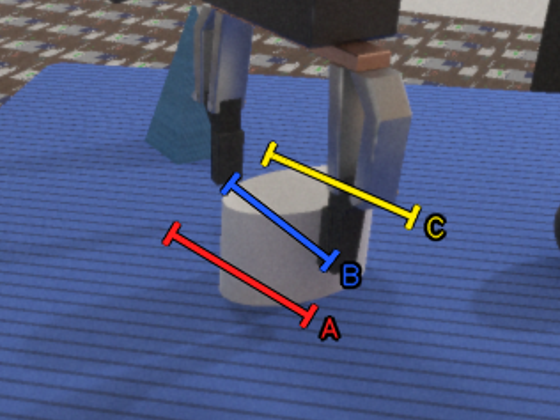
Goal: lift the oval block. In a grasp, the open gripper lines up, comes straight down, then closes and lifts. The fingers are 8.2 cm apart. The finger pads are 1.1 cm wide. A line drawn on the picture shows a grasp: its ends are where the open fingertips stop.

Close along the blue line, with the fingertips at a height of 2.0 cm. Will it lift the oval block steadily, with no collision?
Yes.
